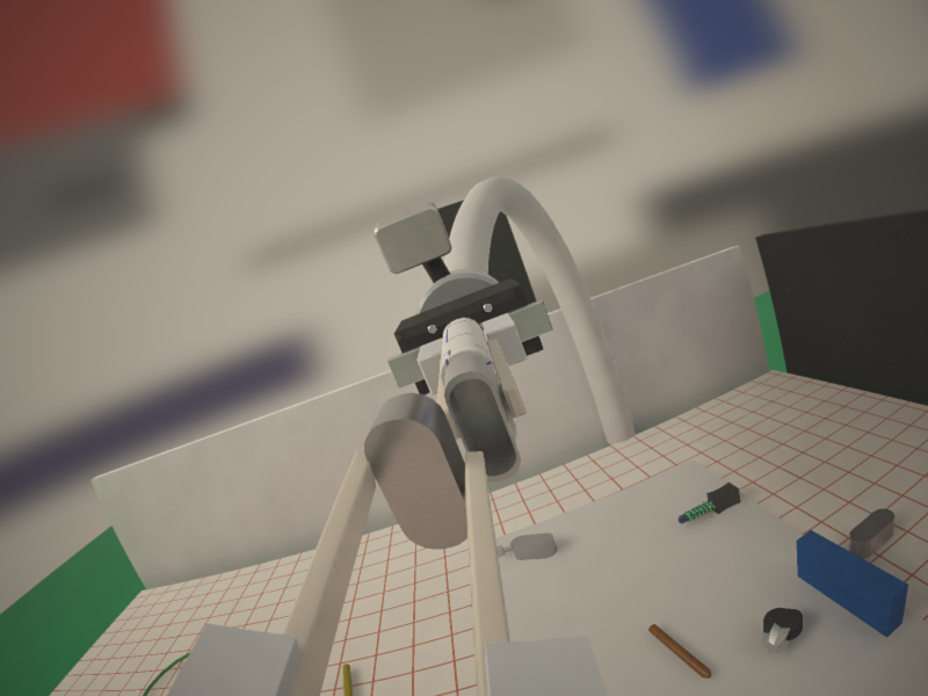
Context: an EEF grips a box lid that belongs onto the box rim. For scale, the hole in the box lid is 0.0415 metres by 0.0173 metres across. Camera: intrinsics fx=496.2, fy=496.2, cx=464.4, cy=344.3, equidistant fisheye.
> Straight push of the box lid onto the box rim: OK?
Not yet. Tilt the box lid's rear end 5 degrees right and 6 degrees towards the camera, pivoting on its leading end. Roll it 2 degrees counterclockwise, as seen from its rear end. Move the box lid 18 mm right and 6 mm towards the camera. Then guide it straight on.

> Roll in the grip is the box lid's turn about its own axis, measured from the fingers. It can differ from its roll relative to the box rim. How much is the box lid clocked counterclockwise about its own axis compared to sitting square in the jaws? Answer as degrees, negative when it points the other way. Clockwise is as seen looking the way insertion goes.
19

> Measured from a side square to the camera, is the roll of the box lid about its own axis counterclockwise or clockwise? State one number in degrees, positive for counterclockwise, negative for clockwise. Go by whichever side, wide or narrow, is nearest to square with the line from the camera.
32

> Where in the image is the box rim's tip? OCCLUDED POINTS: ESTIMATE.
[483, 429]

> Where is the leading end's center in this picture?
[427, 458]

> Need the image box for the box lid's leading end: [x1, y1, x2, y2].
[377, 393, 475, 515]

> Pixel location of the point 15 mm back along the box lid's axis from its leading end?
[420, 486]

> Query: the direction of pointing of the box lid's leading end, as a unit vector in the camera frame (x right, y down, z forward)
[0.06, -0.32, 0.94]

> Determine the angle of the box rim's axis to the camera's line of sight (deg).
23 degrees

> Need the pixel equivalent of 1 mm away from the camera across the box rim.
2.9

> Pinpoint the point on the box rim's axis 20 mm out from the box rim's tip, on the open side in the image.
[488, 456]

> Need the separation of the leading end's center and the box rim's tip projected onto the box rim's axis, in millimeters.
9 mm

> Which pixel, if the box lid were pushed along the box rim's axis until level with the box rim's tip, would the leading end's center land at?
[428, 447]

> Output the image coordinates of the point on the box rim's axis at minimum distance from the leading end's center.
[485, 440]
